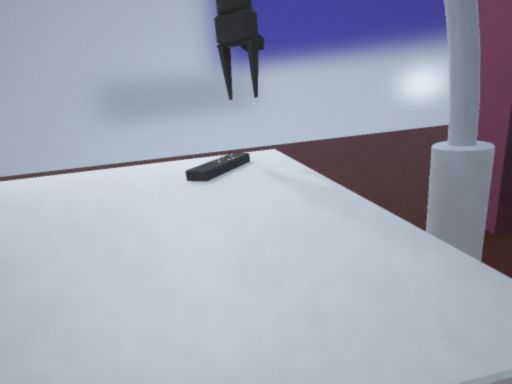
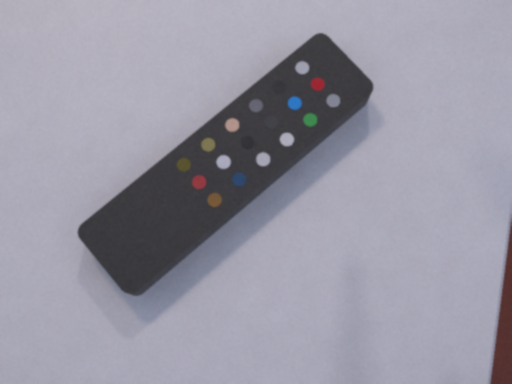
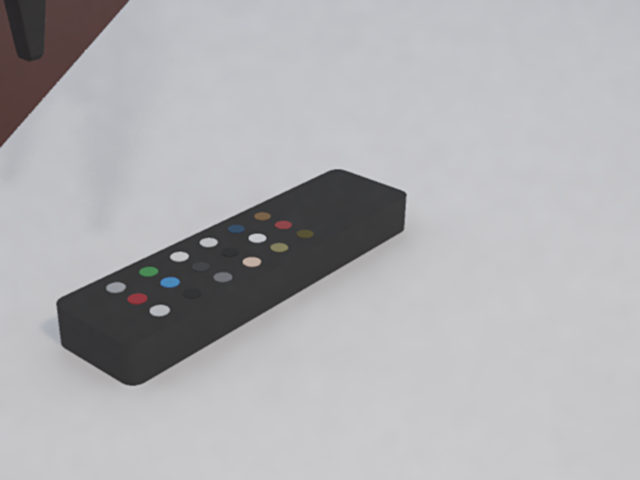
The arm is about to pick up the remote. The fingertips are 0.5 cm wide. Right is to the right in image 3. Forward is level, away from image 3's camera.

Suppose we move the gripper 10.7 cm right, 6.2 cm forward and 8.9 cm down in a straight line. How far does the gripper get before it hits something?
All the way
